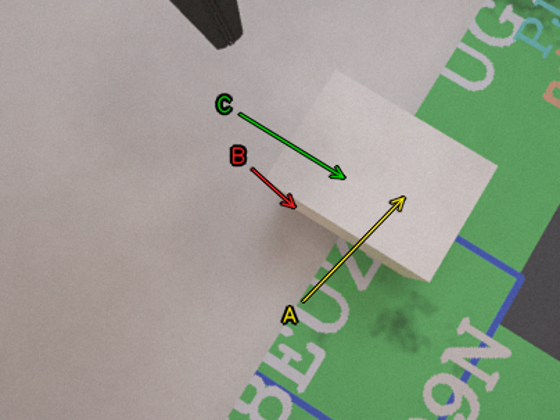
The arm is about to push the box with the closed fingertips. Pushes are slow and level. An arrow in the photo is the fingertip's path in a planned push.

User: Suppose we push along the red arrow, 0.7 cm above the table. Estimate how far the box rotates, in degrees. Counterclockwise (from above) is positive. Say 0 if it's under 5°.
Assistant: 11
